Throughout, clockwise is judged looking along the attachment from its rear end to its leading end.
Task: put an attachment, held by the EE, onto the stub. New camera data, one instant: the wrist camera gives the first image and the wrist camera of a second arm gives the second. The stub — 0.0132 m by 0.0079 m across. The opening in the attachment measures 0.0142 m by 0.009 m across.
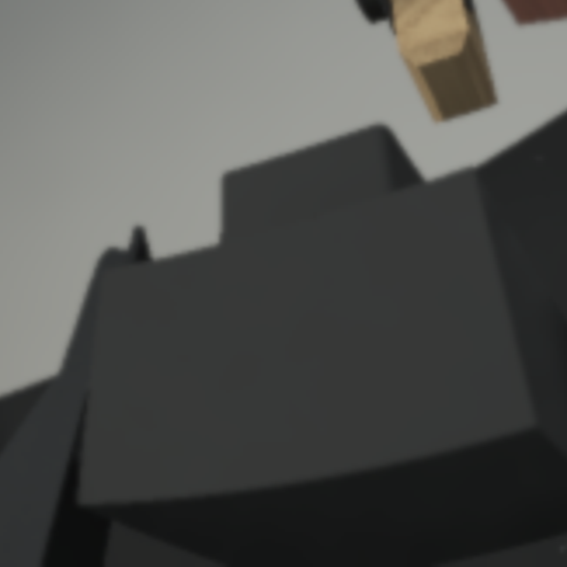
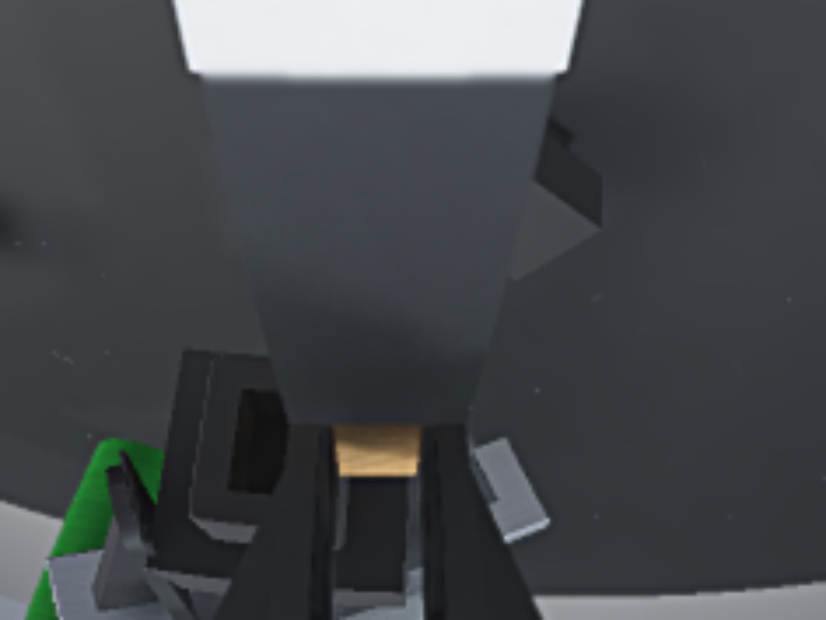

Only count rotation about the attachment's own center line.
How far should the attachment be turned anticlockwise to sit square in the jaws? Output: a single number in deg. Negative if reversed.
-23
